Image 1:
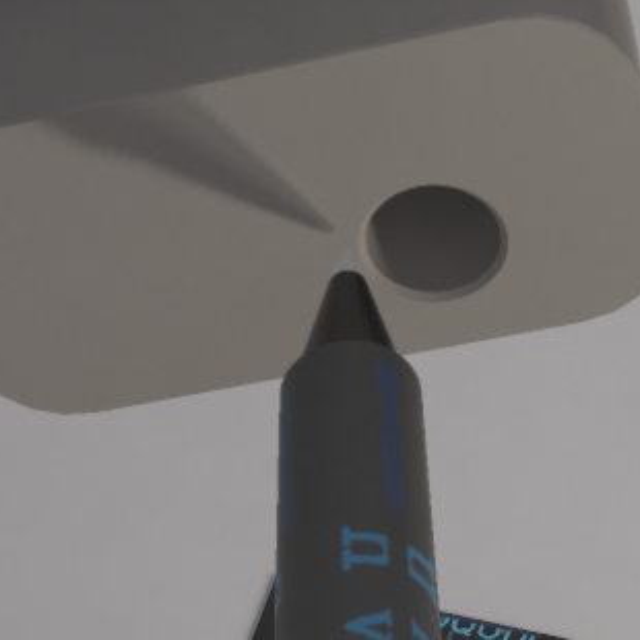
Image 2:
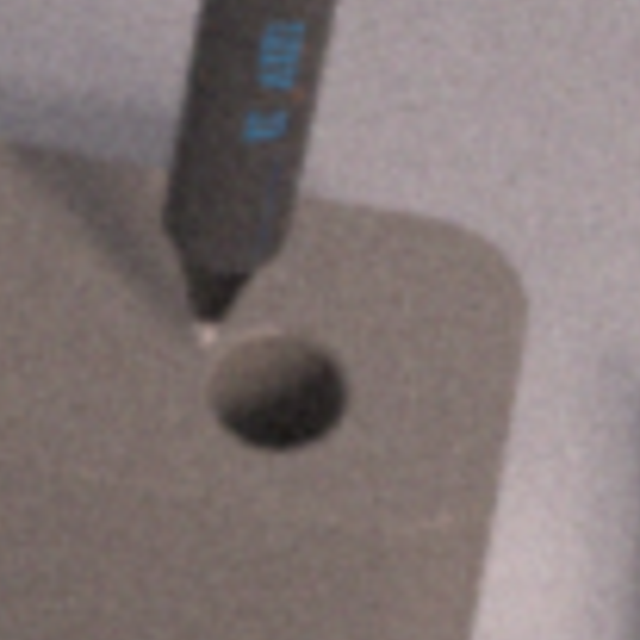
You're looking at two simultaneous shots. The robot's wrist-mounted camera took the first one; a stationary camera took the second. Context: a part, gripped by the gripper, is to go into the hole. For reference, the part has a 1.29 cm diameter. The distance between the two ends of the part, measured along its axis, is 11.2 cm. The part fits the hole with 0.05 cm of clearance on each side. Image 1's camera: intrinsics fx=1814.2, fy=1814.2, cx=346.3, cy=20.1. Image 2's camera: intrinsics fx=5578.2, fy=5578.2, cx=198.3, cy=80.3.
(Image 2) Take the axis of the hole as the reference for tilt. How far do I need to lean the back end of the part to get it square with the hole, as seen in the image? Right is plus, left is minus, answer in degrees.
-3°
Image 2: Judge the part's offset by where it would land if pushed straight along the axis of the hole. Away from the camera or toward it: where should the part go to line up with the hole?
Toward it
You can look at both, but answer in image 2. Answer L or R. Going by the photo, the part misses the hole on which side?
L
